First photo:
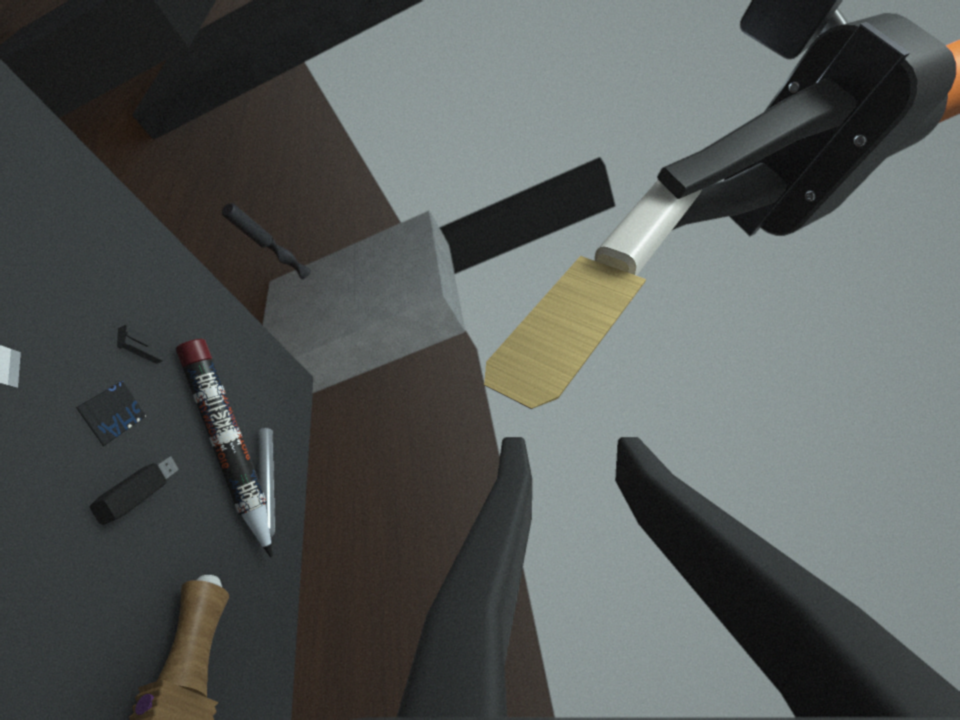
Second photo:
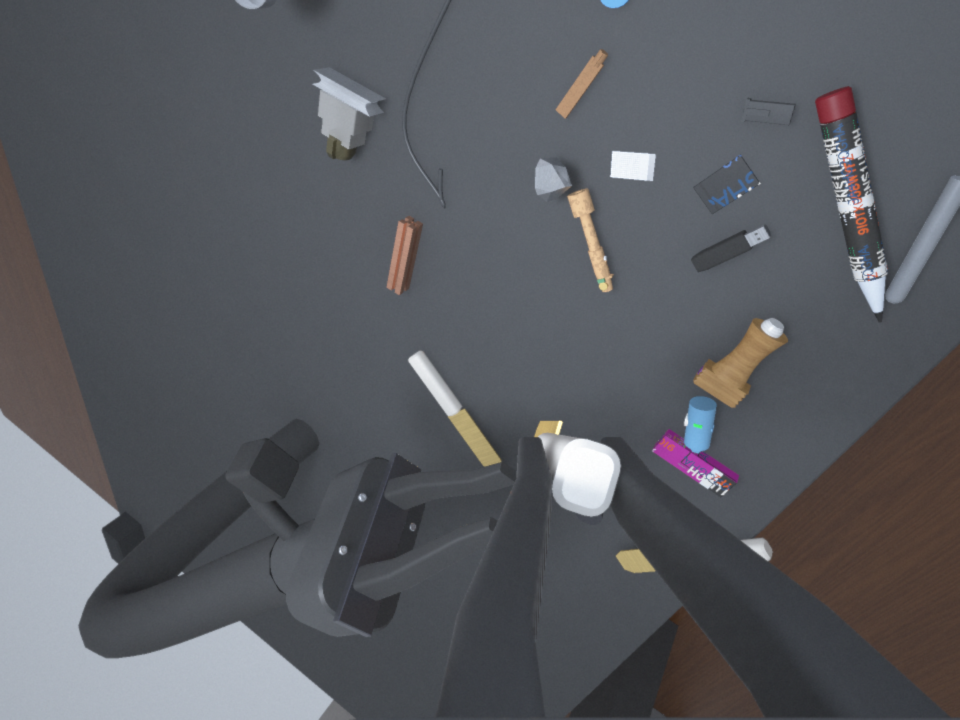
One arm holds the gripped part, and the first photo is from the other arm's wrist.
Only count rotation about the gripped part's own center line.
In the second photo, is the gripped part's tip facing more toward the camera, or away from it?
away

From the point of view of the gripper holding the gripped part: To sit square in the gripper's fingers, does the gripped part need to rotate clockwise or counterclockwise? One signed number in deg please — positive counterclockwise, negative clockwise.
17.7

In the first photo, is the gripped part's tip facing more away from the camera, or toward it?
toward

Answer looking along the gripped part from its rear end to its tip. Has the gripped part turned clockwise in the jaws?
yes

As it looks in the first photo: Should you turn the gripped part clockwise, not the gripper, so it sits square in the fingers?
yes
